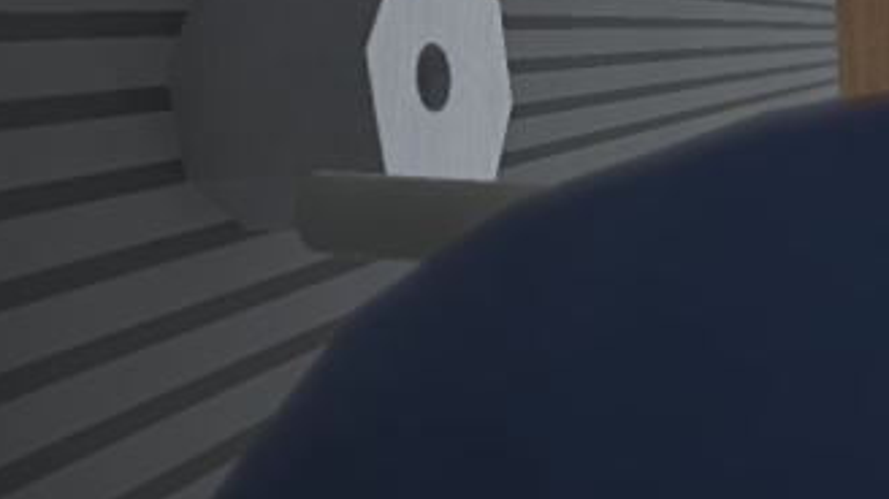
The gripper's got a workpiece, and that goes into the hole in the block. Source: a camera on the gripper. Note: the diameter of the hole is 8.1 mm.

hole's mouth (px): (433, 77)
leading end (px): (319, 211)
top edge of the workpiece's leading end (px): (319, 170)
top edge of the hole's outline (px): (433, 42)
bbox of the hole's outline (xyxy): [416, 42, 450, 113]
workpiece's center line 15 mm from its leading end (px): (443, 221)
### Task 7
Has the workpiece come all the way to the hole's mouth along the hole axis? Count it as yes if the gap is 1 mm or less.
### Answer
yes
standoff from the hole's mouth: 0.4 mm
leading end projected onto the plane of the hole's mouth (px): (316, 211)
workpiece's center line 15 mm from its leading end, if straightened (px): (445, 209)
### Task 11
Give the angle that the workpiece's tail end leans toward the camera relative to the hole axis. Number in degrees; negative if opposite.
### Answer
1.8
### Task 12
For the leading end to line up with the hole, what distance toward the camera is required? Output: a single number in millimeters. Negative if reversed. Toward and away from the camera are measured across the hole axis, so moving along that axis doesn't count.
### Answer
-24.5
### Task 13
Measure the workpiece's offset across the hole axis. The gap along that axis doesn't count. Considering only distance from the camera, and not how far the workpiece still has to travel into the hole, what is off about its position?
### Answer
It is too close to the camera
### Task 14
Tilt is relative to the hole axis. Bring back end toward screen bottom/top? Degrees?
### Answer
Toward screen top, 4.0°
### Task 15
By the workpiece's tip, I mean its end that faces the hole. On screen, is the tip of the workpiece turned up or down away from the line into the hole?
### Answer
up
